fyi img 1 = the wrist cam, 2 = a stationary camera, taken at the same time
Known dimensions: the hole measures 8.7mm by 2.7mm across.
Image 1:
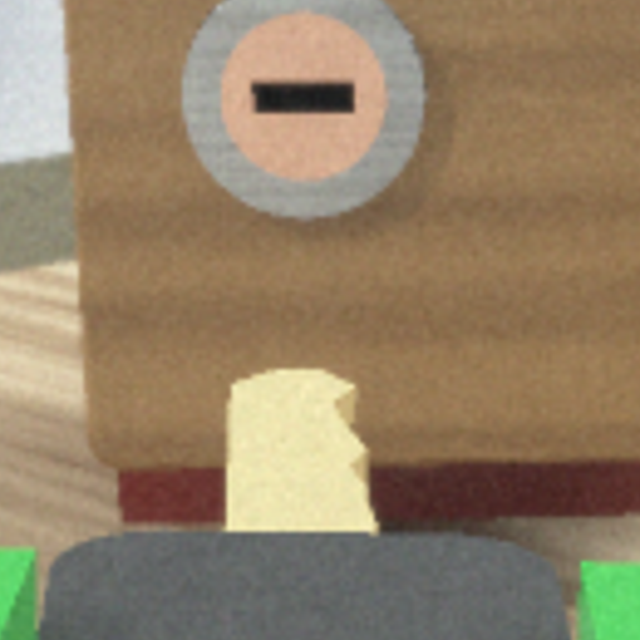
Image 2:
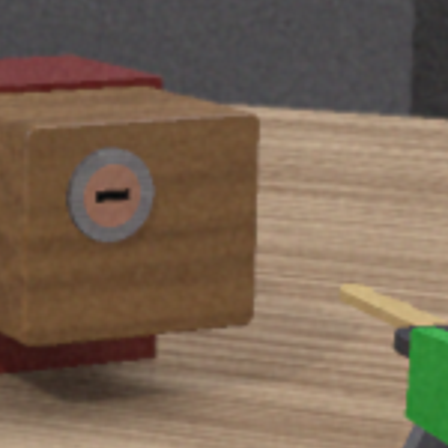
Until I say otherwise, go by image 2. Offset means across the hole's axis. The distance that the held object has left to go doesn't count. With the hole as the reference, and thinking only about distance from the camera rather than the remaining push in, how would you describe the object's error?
Further from the camera than the target
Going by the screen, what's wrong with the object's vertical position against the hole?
It's low
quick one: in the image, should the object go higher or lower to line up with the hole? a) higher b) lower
a
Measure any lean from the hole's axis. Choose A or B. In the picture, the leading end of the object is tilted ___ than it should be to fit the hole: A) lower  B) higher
B
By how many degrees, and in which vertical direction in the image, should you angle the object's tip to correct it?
4° down
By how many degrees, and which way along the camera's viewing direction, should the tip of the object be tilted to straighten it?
4° away from the camera
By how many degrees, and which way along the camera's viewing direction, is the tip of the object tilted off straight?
4° toward the camera
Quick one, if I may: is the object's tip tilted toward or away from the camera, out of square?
Toward
